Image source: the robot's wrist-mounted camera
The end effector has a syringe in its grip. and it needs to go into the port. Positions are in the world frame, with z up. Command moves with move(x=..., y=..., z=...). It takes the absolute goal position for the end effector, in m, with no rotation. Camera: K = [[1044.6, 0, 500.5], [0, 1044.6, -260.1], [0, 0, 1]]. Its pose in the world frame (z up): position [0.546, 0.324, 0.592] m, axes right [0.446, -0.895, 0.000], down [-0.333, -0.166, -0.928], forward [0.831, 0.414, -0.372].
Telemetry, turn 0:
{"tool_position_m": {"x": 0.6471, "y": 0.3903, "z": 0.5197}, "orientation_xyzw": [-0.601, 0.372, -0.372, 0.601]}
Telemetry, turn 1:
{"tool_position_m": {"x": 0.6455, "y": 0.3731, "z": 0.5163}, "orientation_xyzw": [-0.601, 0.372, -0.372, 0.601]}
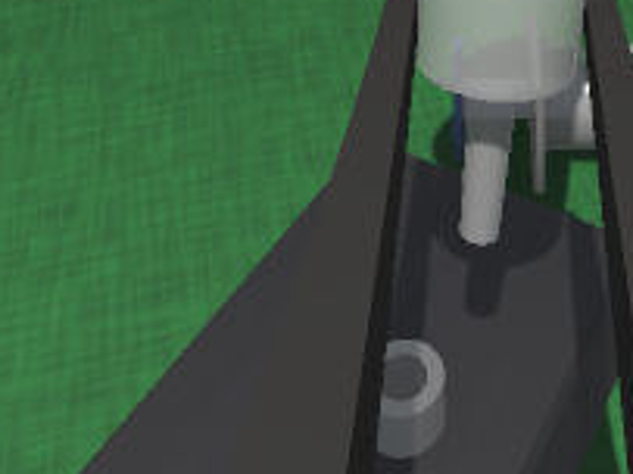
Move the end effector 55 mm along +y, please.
move(x=0.6455, y=0.4281, z=0.5163)
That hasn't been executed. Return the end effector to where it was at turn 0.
move(x=0.6471, y=0.3903, z=0.5197)
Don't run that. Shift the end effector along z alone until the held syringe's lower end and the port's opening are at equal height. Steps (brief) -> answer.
Now at {"x": 0.6455, "y": 0.3731, "z": 0.5163}
Move by {"x": 0.0000, "y": 0.0000, "z": -0.0195}
x: 0.6455 + 0.0000 = 0.6455
y: 0.3731 + 0.0000 = 0.3731
z: 0.5163 - 0.0195 = 0.4968
Answer: move(x=0.6455, y=0.3731, z=0.4968)
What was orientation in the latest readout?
[-0.601, 0.372, -0.372, 0.601]
